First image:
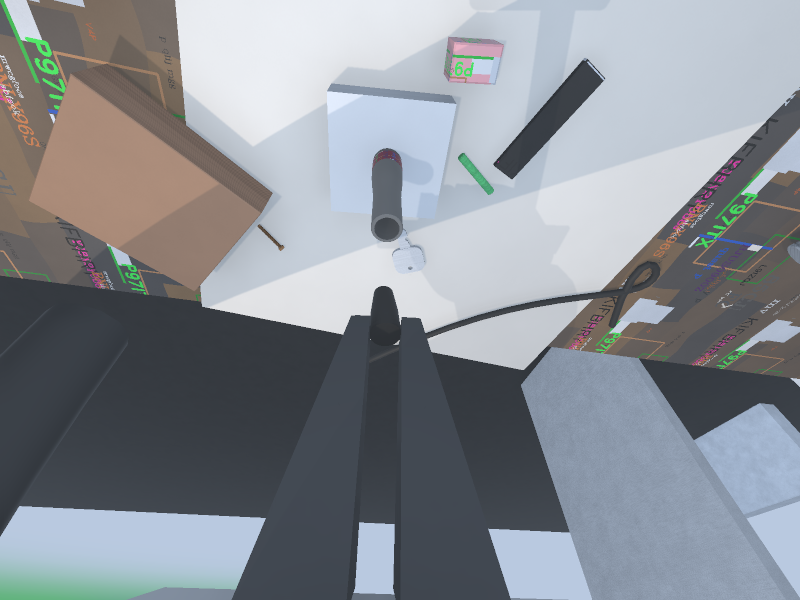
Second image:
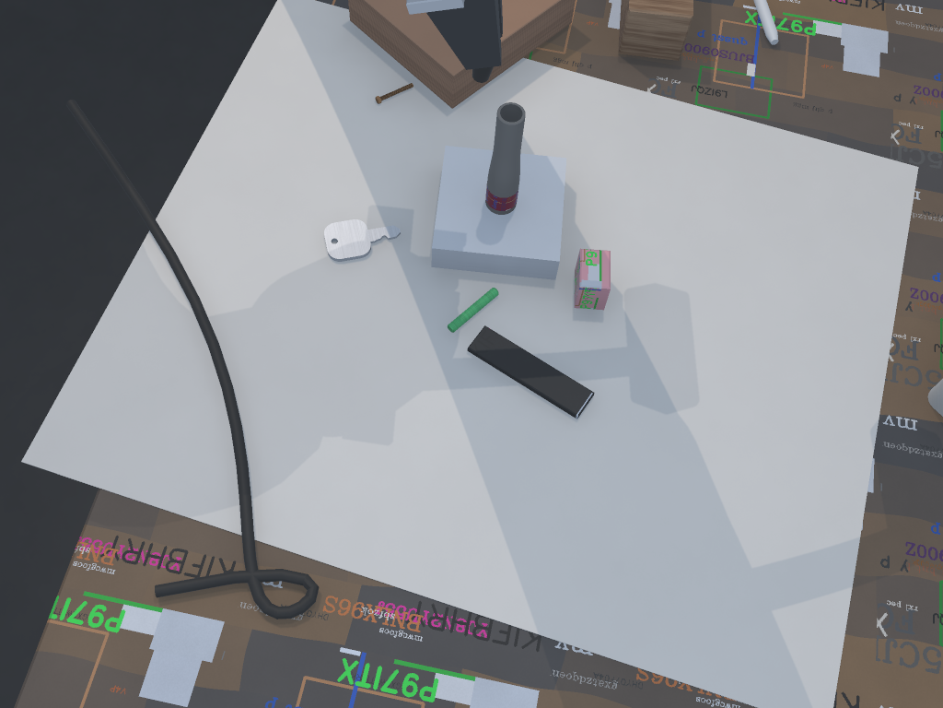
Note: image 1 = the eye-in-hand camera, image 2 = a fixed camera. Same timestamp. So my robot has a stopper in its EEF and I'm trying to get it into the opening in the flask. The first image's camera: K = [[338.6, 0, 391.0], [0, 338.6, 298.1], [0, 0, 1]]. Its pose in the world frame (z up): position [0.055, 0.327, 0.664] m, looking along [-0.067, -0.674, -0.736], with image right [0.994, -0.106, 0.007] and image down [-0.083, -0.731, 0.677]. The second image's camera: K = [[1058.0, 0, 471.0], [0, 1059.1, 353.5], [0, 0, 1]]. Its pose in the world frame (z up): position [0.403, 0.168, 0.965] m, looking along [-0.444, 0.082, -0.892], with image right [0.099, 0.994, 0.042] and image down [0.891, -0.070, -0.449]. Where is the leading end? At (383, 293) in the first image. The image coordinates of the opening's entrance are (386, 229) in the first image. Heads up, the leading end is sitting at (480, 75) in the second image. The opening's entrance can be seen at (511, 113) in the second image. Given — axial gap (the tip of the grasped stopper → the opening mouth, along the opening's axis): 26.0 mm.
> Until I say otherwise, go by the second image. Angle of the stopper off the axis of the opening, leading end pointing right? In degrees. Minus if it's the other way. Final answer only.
-5
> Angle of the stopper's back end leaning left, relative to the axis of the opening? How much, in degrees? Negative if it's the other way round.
-5
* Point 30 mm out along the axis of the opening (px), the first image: (386, 268)
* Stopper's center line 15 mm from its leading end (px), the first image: (384, 315)
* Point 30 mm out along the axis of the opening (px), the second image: (515, 74)
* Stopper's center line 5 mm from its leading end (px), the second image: (482, 69)
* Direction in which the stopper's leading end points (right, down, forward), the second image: [-0.13, 0.41, 0.90]
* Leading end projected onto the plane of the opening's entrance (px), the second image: (478, 109)
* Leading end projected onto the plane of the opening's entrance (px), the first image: (383, 259)
